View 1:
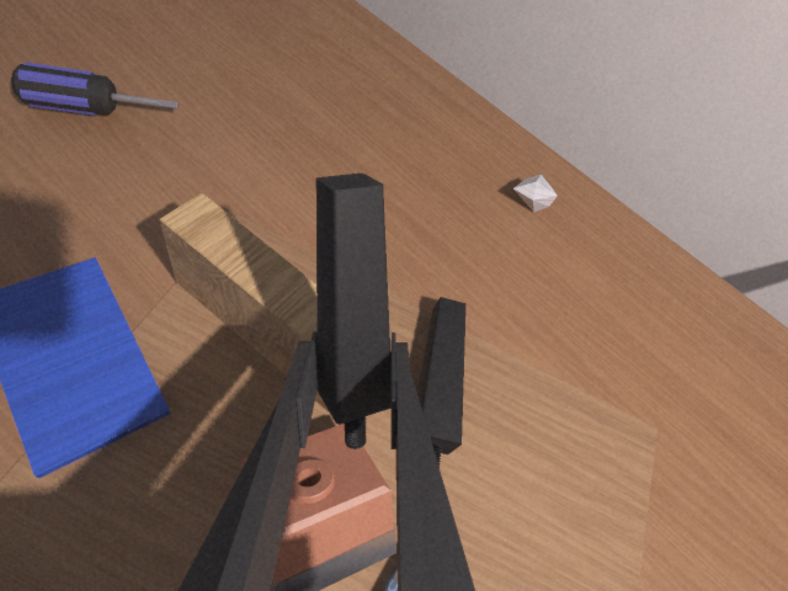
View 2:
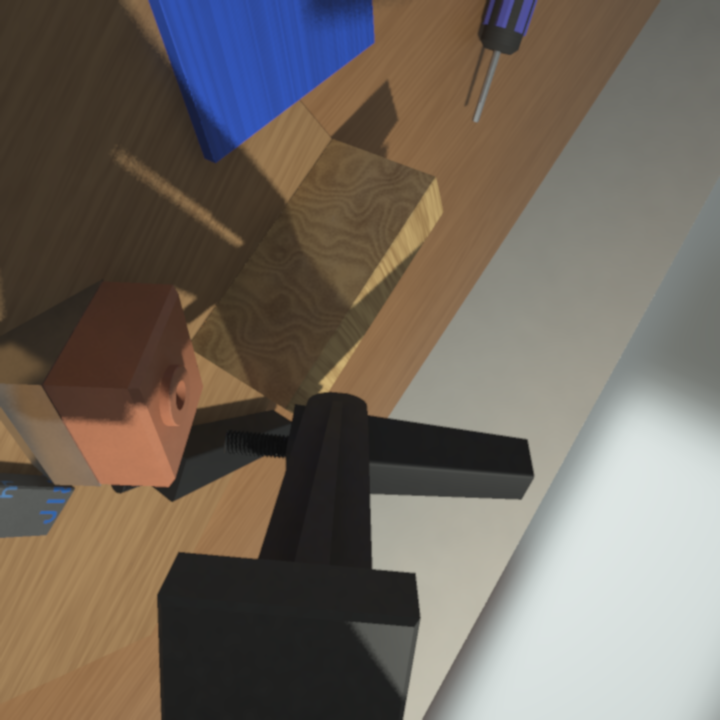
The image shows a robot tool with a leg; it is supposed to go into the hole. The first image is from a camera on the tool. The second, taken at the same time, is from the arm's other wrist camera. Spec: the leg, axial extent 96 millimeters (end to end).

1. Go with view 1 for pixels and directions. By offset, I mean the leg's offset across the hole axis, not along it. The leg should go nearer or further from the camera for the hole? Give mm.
Nearer, 1.7 mm.
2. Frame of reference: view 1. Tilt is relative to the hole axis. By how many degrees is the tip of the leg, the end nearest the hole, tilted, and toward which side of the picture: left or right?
3° to the left
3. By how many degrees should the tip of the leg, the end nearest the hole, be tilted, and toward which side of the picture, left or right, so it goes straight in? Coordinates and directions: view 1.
3° to the right
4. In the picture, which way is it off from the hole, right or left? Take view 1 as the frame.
right
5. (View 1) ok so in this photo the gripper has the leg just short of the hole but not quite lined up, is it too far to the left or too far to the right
too far to the right
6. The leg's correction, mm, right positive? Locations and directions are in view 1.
-18.3 mm
